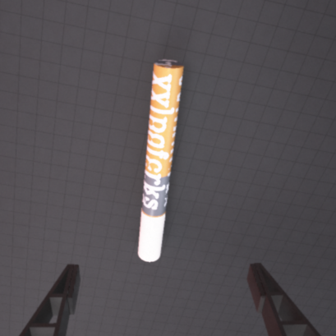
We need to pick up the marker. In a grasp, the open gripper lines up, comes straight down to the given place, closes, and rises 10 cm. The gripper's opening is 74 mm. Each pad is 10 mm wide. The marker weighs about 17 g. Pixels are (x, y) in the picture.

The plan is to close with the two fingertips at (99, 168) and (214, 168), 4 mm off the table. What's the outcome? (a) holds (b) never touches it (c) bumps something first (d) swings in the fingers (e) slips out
a
